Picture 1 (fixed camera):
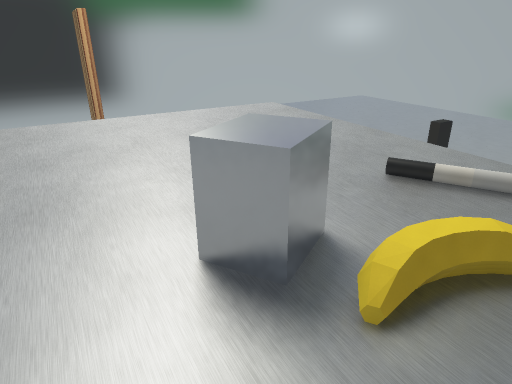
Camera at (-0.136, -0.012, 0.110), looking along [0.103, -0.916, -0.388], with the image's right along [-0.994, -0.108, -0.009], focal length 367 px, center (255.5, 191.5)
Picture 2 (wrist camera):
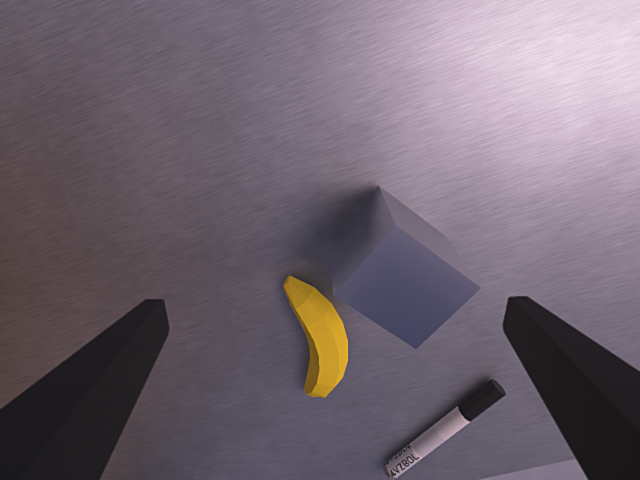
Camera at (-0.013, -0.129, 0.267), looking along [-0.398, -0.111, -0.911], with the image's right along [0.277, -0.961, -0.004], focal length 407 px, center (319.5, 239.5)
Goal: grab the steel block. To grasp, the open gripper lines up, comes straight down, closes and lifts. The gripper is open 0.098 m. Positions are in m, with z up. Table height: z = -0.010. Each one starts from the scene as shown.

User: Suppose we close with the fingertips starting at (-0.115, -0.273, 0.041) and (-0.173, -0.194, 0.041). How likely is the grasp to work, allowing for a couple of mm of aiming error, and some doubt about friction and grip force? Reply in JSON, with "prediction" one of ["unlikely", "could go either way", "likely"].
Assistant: {"prediction": "unlikely"}

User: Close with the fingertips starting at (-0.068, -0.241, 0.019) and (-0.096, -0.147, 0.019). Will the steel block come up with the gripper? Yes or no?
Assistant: No
